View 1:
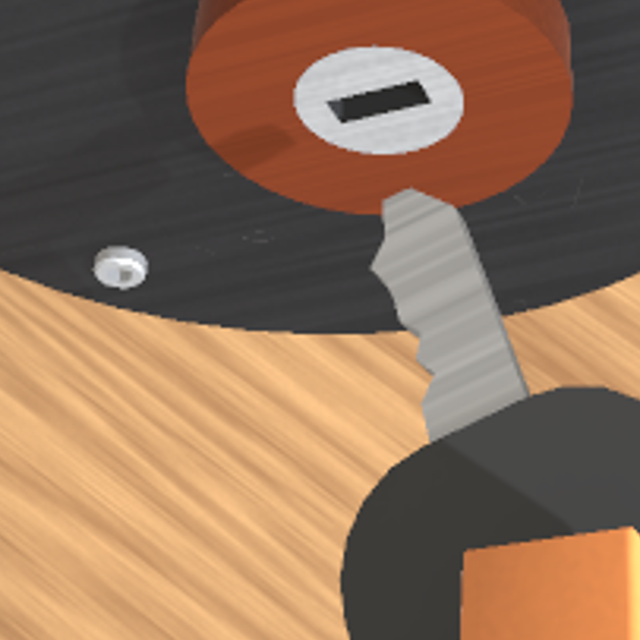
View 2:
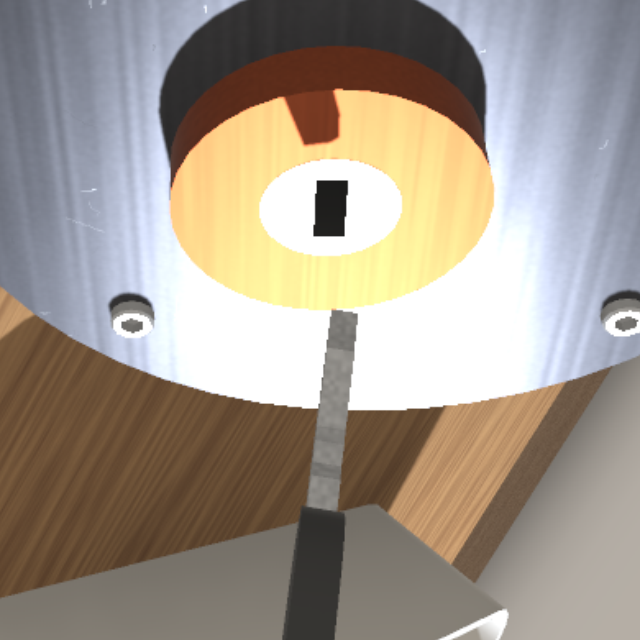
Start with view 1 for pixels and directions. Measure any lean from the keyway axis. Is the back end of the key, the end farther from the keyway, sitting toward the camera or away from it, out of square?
Away from it
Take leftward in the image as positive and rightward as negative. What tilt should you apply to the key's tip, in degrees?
-19°
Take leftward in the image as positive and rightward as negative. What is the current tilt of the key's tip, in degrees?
19°
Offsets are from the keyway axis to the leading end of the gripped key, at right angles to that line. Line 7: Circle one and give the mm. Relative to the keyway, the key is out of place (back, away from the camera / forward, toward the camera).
Forward, toward the camera, 2 mm
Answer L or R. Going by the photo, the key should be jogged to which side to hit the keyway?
L
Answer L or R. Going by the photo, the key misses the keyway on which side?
R
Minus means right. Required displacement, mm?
2 mm
